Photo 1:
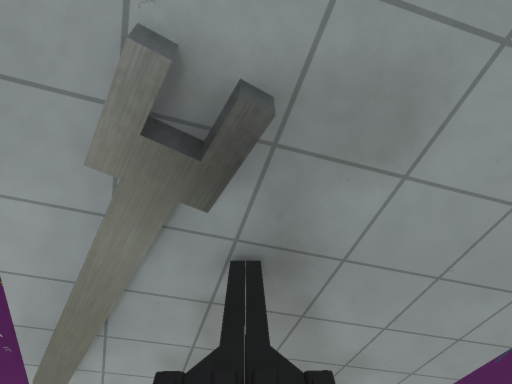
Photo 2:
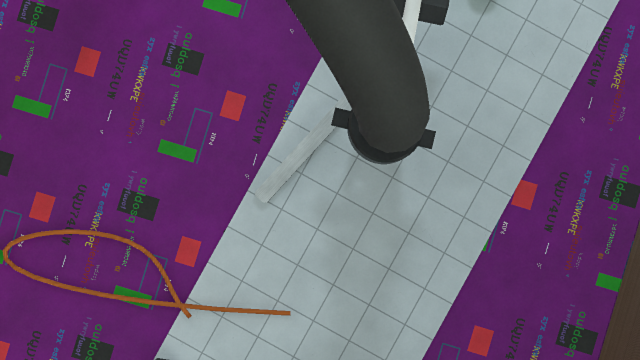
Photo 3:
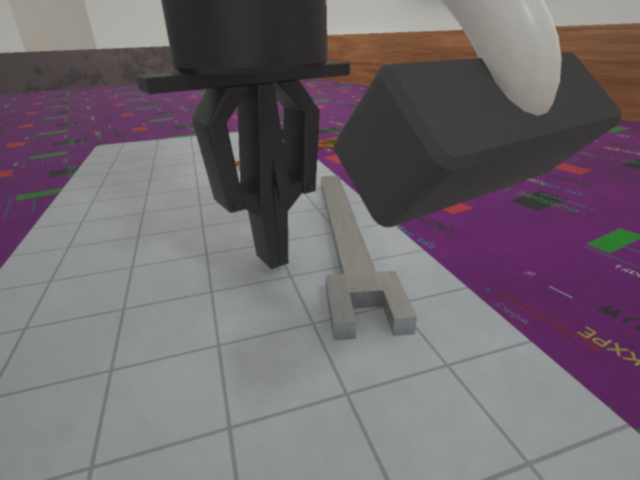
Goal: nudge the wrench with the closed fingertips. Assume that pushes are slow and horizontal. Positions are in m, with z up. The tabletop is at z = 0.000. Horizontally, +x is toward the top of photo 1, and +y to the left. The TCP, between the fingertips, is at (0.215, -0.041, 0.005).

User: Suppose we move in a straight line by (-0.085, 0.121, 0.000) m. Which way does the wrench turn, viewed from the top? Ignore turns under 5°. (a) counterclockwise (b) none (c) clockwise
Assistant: c
